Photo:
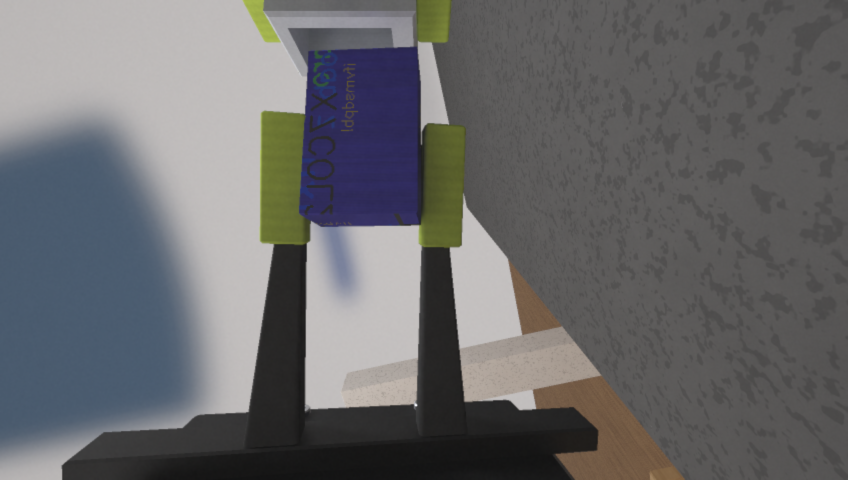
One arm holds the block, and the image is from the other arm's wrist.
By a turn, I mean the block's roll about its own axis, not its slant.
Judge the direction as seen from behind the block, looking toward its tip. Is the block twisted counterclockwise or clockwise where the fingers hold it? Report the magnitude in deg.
Counterclockwise, 11°
